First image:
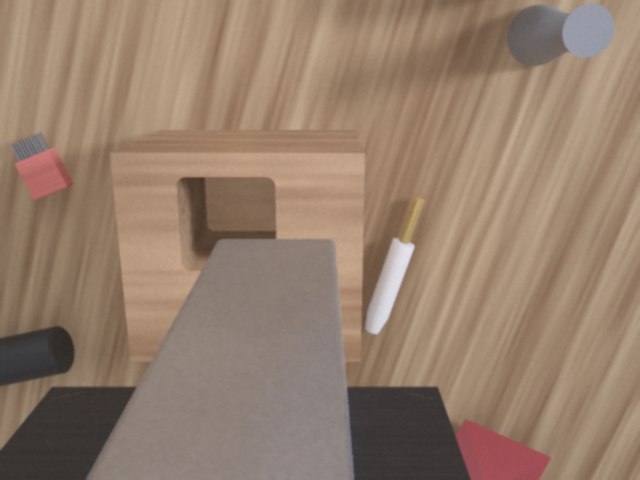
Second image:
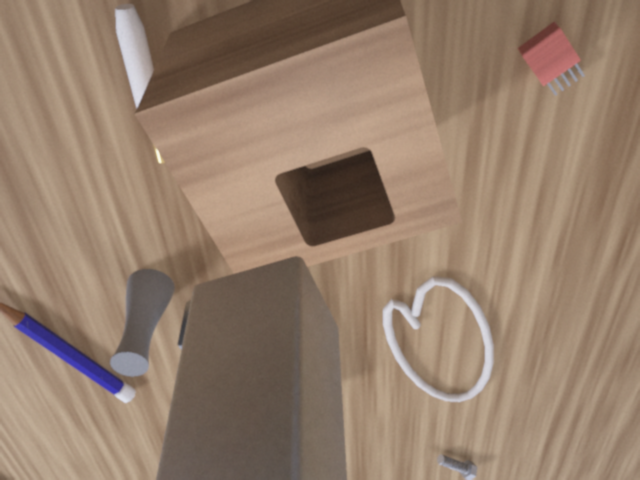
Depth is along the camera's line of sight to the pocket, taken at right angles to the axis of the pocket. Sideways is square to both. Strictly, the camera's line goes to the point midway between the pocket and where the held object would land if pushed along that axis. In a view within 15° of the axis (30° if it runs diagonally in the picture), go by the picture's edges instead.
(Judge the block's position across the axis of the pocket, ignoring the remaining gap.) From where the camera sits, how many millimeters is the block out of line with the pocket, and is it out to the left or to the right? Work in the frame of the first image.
17.7 mm, to the right
